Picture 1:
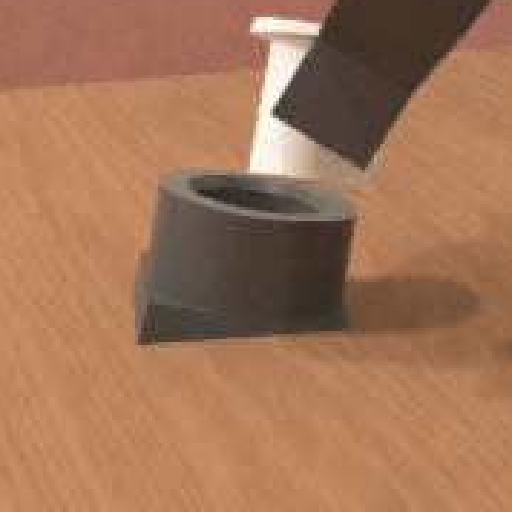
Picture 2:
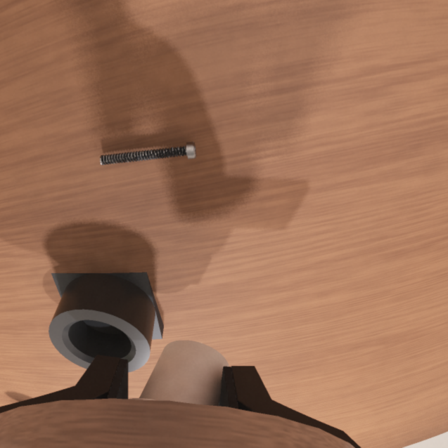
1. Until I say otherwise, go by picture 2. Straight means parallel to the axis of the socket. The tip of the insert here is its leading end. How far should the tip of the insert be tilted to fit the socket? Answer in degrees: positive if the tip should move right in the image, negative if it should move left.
-16°
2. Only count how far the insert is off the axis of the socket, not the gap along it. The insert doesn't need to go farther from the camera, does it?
Yes, it does.
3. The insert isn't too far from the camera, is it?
No, it isn't.
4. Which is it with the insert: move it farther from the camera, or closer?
Move it farther from the camera, 15.4 mm.
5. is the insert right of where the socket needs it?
yes
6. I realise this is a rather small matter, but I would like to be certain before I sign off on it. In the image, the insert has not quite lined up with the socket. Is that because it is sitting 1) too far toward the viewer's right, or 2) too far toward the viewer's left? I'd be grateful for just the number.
1
